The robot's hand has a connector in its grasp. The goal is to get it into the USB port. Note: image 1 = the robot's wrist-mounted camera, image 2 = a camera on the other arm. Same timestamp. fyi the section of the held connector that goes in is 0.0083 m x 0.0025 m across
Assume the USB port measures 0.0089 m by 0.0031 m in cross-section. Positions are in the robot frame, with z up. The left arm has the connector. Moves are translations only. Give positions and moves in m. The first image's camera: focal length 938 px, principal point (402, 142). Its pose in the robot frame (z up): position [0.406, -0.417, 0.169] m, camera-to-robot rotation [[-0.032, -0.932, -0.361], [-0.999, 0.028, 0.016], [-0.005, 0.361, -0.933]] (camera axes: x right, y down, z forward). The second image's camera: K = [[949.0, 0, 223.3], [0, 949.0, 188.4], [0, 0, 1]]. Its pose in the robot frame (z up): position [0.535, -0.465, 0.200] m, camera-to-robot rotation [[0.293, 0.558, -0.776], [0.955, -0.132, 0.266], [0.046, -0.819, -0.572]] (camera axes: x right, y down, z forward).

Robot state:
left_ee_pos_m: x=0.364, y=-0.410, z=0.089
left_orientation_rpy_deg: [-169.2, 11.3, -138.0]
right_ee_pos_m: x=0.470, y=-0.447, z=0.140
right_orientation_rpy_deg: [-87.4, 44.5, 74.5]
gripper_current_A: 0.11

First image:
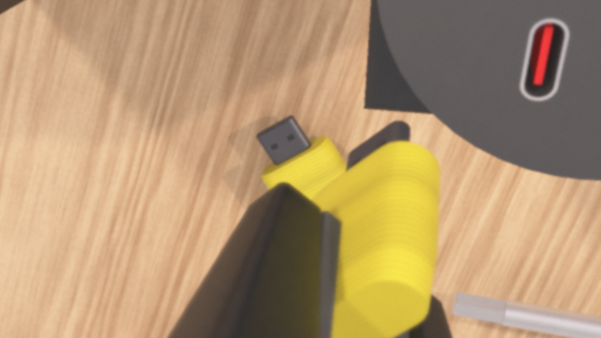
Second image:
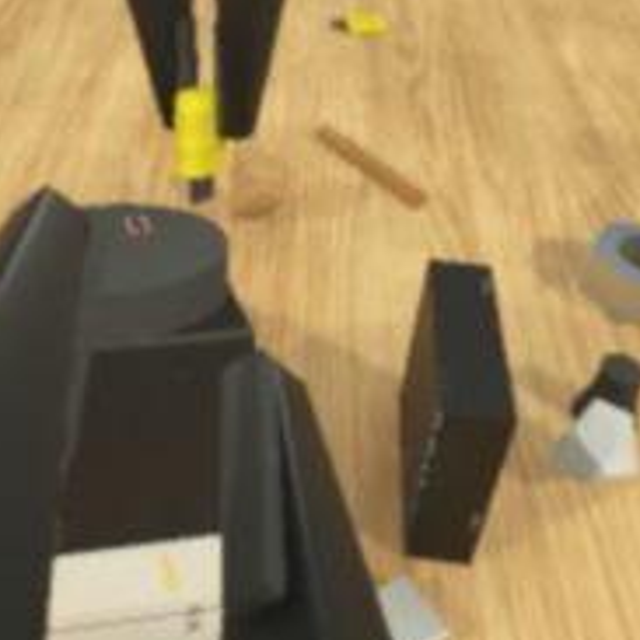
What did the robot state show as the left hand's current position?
x=0.364, y=-0.410, z=0.089
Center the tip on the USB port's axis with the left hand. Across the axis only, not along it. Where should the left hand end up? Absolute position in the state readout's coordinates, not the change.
x=0.373, y=-0.427, z=0.092
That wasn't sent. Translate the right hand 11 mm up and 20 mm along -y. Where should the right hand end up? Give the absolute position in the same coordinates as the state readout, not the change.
x=0.470, y=-0.467, z=0.151
